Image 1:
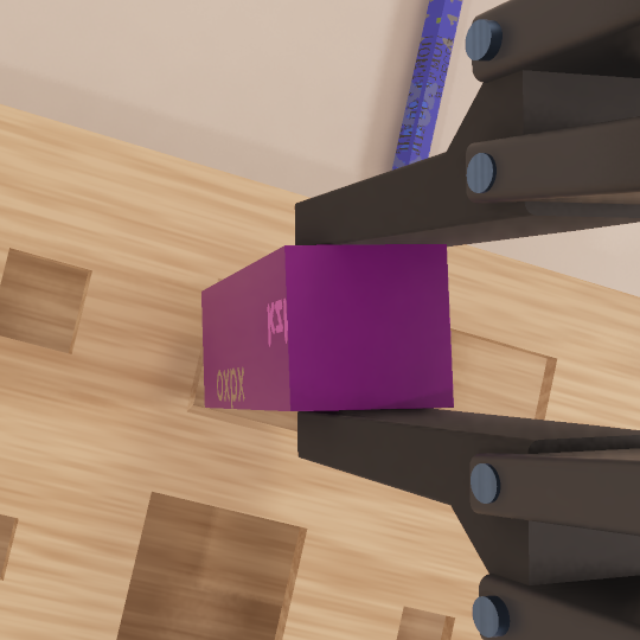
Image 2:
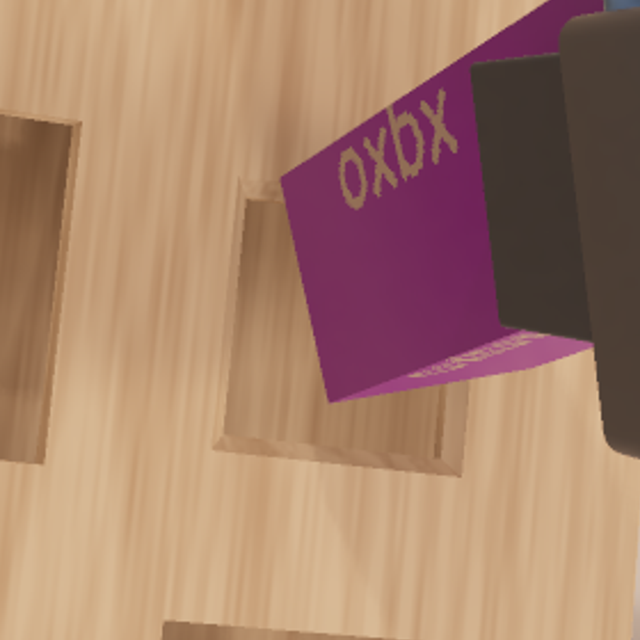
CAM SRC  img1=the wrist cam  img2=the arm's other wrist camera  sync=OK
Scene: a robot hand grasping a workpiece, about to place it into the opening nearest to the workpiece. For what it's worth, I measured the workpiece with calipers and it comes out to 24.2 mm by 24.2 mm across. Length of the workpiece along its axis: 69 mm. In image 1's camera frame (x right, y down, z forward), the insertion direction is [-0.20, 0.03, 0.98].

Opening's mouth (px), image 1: (265, 361)
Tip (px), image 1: (260, 348)
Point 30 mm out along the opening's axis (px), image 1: (325, 361)
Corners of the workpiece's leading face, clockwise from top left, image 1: (201, 291), (315, 289), (319, 405), (204, 407)
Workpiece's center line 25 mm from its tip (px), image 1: (291, 342)
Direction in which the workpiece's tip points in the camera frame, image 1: [-0.05, 0.06, 1.00]
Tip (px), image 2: (406, 274)
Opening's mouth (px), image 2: (351, 328)
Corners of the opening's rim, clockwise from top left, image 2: (252, 195), (468, 226), (448, 459), (228, 434)
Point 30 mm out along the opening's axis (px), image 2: (474, 321)
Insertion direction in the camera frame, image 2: [-0.30, 0.10, 0.95]
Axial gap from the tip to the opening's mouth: 10.2 mm
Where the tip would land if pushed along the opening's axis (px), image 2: (367, 278)
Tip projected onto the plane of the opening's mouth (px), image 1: (242, 348)
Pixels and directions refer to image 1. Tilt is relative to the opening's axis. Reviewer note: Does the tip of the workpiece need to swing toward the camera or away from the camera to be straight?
The tip needs to swing 9° toward the camera.
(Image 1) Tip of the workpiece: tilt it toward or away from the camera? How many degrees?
Toward, 9°
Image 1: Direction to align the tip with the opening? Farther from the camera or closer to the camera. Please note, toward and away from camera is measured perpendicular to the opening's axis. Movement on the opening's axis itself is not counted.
Farther
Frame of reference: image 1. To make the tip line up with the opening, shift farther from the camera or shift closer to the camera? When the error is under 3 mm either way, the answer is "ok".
Farther
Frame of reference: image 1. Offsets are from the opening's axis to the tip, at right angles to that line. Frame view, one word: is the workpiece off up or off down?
up
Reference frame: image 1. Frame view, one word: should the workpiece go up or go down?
down
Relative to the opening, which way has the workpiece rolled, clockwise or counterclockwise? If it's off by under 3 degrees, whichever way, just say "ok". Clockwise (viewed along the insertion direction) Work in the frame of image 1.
Counterclockwise
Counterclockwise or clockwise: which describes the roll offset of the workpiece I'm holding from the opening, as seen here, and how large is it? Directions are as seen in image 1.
Counterclockwise, 15°.
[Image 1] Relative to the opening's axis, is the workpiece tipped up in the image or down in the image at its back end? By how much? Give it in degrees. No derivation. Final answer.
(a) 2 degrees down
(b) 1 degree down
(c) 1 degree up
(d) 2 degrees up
d
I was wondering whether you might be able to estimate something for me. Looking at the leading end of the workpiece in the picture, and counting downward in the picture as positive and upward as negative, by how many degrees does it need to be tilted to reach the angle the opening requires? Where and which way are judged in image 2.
-9°
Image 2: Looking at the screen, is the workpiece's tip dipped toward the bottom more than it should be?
Yes
